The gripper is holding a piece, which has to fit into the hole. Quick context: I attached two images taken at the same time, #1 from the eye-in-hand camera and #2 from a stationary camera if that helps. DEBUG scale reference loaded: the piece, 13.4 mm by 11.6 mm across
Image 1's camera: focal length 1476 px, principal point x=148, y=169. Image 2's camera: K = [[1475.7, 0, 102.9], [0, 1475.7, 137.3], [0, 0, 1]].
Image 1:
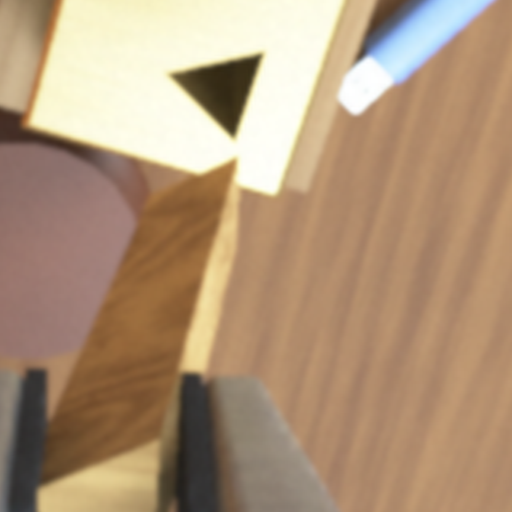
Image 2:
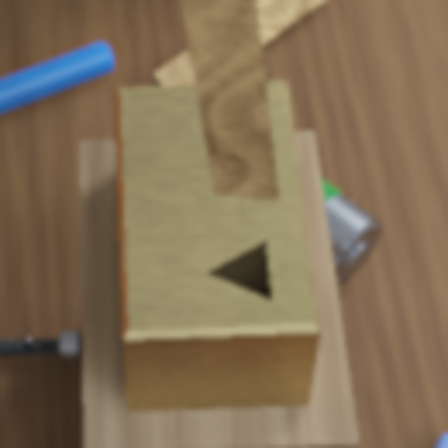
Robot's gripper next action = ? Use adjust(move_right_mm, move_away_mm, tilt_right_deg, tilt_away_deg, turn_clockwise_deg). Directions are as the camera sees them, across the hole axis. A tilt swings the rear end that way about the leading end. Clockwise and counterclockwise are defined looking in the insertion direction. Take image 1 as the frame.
adjust(2.2, -2.7, 6, 4, 14)
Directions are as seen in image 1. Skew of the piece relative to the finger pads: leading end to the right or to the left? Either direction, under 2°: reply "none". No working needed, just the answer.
right
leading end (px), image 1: x=208, y=199
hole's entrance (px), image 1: x=221, y=89
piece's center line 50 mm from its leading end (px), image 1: x=156, y=359
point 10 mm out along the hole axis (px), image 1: x=222, y=111
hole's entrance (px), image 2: x=248, y=271
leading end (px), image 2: x=250, y=183
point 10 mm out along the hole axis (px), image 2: x=250, y=245
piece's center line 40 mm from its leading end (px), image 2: x=231, y=44
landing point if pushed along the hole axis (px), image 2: x=243, y=283
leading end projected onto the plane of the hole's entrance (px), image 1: x=207, y=106
